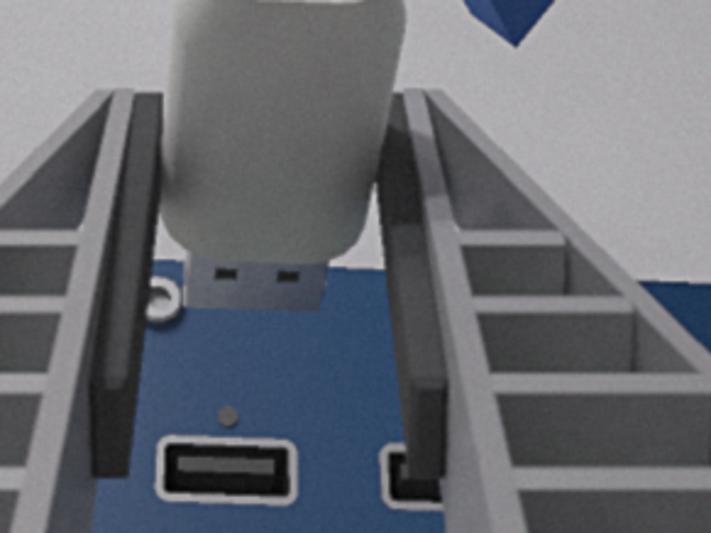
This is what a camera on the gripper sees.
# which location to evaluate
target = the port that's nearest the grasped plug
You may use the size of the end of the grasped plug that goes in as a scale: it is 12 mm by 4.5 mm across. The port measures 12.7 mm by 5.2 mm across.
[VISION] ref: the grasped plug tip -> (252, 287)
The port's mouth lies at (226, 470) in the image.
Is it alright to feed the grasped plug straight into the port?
Yes. It's lined up and straight, so push it straight in.
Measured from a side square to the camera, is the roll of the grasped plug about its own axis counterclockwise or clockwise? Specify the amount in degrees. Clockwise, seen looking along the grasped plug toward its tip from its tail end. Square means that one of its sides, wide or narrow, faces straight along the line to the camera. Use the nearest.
counterclockwise, 7°
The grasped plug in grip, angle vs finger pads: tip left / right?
left
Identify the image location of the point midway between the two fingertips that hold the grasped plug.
(268, 128)
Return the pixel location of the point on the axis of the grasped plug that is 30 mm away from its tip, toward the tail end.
(280, 76)
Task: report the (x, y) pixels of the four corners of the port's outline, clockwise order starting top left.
(164, 442), (289, 446), (290, 498), (162, 493)
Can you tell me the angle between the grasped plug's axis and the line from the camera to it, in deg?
31°
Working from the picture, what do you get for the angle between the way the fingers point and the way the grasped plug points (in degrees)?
63°
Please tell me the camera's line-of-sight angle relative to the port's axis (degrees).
26°
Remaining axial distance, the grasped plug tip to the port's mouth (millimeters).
33.6 mm
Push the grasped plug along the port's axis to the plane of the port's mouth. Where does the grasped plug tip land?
(226, 470)
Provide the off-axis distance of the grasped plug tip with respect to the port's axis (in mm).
0.1 mm
